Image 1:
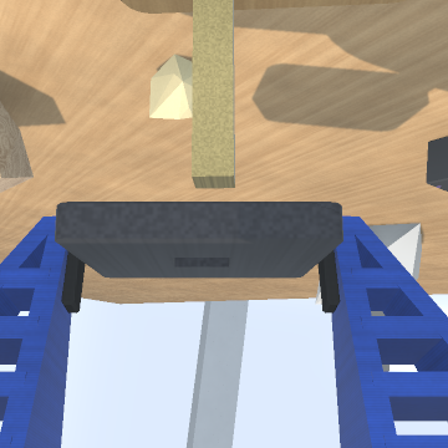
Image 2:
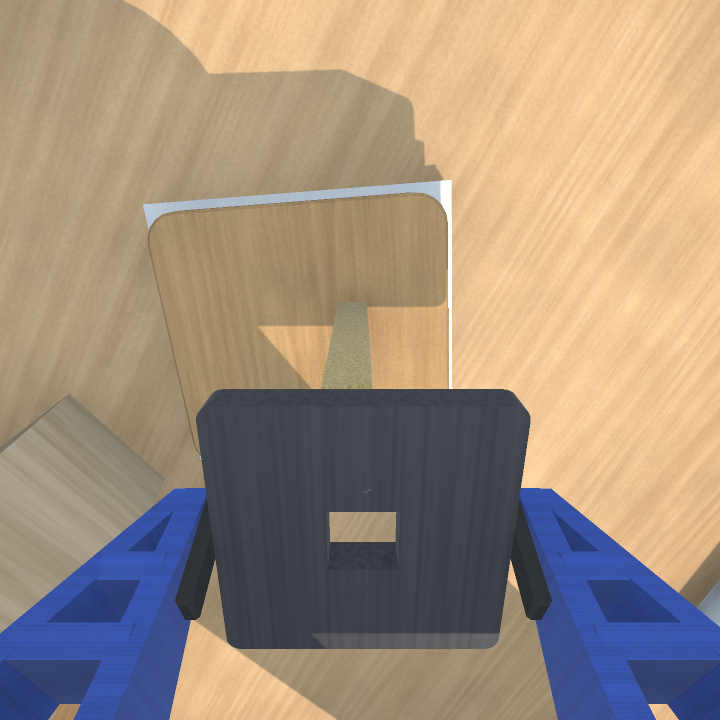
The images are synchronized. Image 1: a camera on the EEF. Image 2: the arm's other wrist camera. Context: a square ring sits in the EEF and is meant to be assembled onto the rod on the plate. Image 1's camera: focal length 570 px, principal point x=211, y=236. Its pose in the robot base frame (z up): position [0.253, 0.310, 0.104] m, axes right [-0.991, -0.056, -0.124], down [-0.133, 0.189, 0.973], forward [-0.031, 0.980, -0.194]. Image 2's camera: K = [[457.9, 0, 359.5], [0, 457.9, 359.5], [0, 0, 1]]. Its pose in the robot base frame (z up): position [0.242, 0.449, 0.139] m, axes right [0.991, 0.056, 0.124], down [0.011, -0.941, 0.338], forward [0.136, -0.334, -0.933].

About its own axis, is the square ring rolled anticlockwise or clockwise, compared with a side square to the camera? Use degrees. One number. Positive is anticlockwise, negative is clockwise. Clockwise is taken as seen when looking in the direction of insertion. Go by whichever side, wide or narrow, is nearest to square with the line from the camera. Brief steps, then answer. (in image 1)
Across its leading end, its midline runs from x=84, y=232 to x=318, y=232
Square to the camera, that would run from x=84, y=231 to x=317, y=232
So it's rolled about 1° anticlockwise
=> 1
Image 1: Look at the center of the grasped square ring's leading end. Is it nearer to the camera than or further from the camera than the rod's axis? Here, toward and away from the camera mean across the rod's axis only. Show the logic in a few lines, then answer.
Image 1: leading end at x=201, y=232, rod at x=214, y=182
Image 2: leading end at x=362, y=515, rod at x=348, y=408
Let g be the gap along the axis, d the offset away from image 1's camera, and s the offset to the right in image 1
s ≈ -2.3 mm
In image 1 it looks 8.5 mm out along the axis: 0.96 g + 0.3 d = 8.5
In image 2 it looks 15.3 mm out along the axis: 0.45 g - 0.89 d + 0.04 s = 15.3
Solving: g = 12.3 mm, d = -11.1 mm
=> nearer
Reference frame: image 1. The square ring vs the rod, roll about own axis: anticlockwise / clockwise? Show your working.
Across its leading end, its midline runs from x=84, y=232 to x=318, y=232
Matched to the rod, that would run from x=87, y=234 to x=319, y=230
So it's rolled about 4° clockwise
=> clockwise
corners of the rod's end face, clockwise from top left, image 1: x=191, y=176, x=233, y=175, x=235, y=187, x=195, y=188
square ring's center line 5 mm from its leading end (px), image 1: x=201, y=260
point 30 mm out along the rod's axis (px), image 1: x=214, y=338
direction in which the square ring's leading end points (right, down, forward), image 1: [0.00, -0.98, 0.21]
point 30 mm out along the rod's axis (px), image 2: x=341, y=542
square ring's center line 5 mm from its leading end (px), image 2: x=363, y=540
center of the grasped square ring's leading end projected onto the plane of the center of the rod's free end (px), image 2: x=362, y=466
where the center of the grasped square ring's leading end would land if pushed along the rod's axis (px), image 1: x=201, y=163
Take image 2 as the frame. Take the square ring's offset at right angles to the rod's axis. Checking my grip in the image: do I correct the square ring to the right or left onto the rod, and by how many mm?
Left, 2.4 mm
